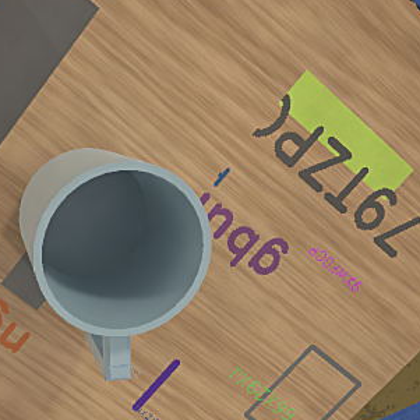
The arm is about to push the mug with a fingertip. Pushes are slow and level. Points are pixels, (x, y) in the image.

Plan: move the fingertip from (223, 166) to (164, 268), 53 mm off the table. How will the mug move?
It slides, and turns clockwise by about 35° (seen from above).
